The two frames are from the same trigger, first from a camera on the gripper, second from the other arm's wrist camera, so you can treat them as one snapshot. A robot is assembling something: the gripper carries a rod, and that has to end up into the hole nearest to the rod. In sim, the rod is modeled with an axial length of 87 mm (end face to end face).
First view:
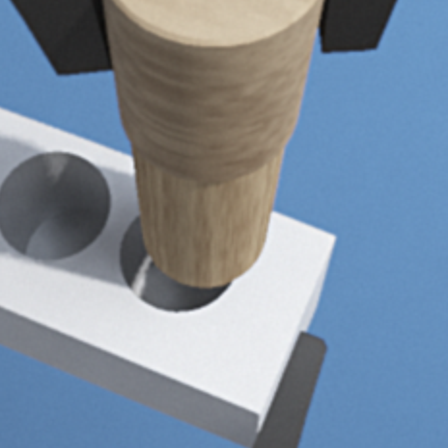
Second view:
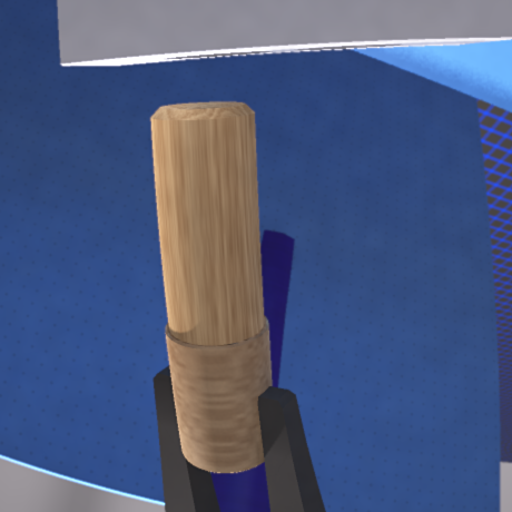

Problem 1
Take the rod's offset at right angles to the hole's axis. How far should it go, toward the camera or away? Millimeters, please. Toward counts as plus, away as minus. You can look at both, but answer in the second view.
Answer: +3.3 mm
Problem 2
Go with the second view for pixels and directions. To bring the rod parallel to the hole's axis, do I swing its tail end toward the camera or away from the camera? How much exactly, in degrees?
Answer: Toward, 1.2 deg
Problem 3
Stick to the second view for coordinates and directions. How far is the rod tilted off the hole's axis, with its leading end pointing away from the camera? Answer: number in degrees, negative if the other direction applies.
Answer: -1.2
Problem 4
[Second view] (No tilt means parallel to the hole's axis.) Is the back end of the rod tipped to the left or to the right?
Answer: left
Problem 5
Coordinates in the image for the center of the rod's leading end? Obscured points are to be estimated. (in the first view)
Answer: [205, 231]
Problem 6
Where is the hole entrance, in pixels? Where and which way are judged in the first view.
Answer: [179, 254]
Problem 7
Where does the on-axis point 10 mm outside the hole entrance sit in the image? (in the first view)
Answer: [176, 237]
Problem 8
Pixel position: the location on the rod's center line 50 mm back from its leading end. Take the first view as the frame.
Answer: [208, 105]
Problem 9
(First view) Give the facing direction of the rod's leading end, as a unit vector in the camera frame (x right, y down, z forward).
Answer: [-0.09, 0.21, 0.97]
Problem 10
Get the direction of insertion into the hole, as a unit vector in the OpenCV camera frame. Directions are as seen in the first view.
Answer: [-0.05, 0.21, 0.98]
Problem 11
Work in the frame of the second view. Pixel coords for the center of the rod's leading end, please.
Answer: [202, 105]
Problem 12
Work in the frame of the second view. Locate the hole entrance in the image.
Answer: [217, 55]
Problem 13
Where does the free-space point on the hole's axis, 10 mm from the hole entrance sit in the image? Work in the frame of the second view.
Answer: [220, 102]
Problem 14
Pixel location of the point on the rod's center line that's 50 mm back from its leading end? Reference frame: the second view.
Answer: [216, 319]
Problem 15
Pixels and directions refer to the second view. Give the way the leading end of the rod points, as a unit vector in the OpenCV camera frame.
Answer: [-0.02, -0.99, -0.17]
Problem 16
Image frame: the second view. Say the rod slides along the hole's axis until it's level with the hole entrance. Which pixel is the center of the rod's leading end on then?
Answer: [199, 56]
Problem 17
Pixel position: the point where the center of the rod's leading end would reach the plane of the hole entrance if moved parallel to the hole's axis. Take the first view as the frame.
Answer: [206, 250]
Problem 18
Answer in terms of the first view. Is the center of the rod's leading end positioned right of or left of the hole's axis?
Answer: Right
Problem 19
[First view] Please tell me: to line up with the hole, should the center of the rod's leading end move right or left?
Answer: Left
